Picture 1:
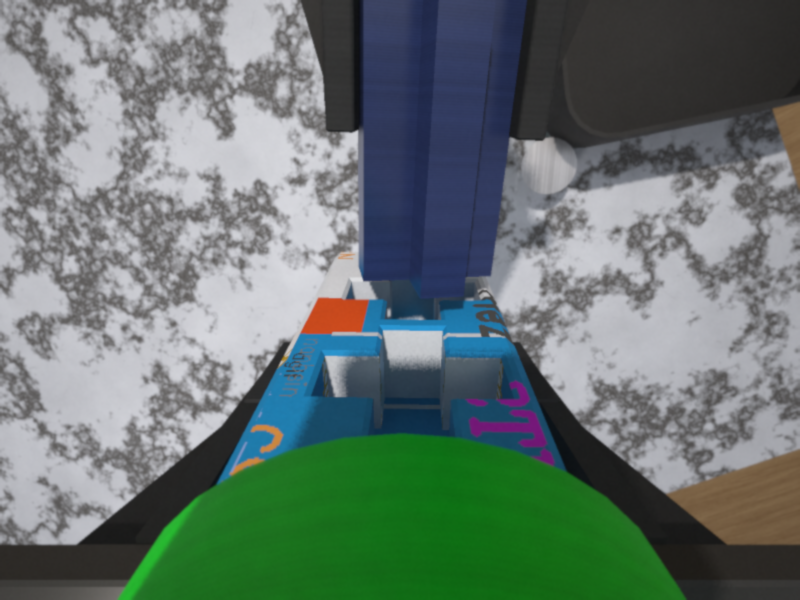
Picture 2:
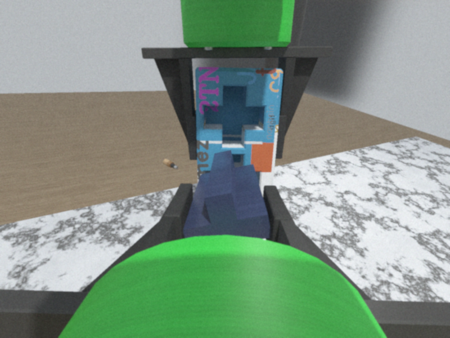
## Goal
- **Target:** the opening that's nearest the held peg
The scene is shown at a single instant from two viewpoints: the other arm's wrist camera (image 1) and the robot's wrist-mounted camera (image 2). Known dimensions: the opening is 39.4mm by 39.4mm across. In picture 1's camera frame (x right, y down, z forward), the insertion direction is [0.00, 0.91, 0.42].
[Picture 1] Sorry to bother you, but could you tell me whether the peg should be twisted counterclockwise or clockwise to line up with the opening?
Clockwise

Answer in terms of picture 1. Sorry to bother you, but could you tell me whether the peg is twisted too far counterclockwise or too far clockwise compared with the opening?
Counterclockwise

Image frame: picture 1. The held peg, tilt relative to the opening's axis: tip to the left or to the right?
left

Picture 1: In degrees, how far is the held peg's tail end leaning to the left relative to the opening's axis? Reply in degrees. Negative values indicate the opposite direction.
-2

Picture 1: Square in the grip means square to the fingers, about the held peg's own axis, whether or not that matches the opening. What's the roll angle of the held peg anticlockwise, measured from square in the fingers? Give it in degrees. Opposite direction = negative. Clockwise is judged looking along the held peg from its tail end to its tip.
+13

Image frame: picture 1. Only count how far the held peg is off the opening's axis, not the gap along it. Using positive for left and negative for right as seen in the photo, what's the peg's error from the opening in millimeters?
-3.1 mm

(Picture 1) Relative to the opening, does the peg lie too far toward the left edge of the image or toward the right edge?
It lies too far toward the right edge.

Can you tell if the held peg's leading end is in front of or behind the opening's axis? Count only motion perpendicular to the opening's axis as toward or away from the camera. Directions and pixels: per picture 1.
in front
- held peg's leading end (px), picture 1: (424, 271)
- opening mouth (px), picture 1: (413, 288)
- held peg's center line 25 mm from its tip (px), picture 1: (429, 179)
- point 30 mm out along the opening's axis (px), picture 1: (413, 187)
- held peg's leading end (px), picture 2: (228, 176)
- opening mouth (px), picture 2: (232, 181)
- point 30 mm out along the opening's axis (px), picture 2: (234, 201)
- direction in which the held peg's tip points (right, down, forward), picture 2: [0.02, -0.33, 0.94]
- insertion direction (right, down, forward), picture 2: [-0.02, -0.33, 0.94]
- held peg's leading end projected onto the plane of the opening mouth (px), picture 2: (228, 172)
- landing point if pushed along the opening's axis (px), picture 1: (423, 297)
